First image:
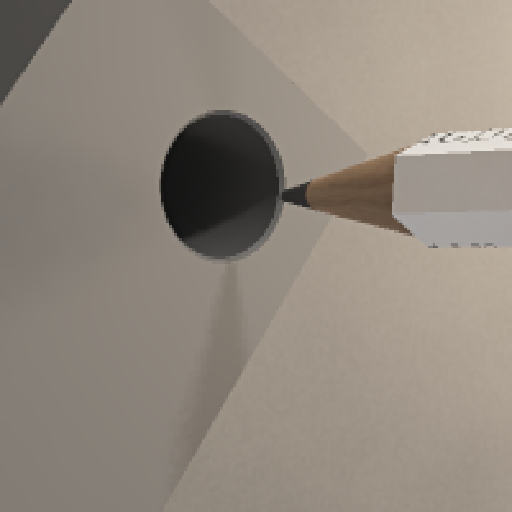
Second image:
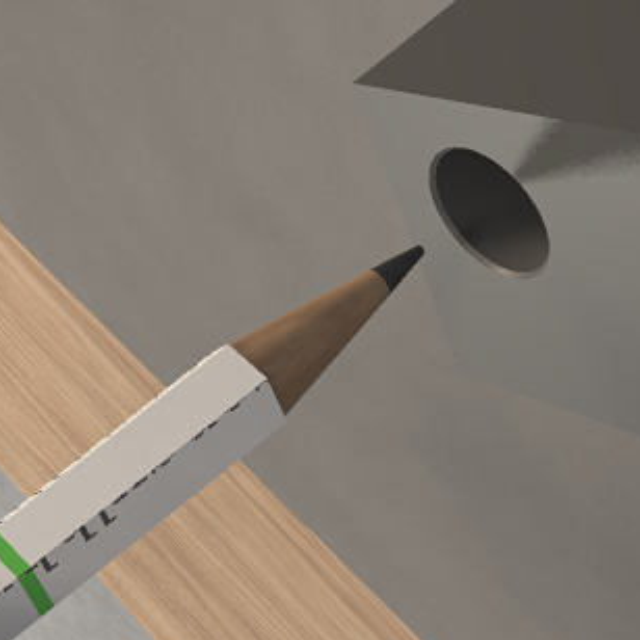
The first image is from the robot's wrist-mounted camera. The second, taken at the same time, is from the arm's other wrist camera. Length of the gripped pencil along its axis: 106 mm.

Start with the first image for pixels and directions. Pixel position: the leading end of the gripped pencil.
[284, 196]
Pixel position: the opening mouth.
[223, 186]
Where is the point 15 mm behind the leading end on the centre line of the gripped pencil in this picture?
[389, 192]
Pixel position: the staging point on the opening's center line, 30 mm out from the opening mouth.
[433, 186]
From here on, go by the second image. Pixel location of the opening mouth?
[487, 214]
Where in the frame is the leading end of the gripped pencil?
[420, 249]
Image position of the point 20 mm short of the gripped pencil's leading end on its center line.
[253, 382]
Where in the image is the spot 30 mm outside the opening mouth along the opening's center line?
[242, 412]
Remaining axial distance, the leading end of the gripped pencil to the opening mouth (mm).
7.5 mm
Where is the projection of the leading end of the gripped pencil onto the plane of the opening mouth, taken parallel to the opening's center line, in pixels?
[482, 199]
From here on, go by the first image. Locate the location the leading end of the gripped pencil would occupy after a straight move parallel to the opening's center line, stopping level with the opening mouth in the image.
[235, 195]
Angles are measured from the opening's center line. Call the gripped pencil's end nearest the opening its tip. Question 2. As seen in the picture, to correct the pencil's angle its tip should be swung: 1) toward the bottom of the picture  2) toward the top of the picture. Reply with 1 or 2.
2
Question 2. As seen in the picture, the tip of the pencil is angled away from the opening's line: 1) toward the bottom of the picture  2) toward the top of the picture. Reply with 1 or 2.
1
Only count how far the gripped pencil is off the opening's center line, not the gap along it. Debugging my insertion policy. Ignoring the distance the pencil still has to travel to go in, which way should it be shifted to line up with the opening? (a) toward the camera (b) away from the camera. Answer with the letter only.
a
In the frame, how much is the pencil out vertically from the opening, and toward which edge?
0.9 mm, toward the bottom edge
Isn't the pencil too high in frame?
No
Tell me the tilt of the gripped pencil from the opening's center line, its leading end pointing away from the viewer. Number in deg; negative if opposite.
-0.4
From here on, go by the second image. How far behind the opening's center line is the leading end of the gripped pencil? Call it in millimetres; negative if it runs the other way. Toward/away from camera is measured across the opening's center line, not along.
-0.9
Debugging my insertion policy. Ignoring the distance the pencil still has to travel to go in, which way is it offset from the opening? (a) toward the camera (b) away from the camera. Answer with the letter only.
a
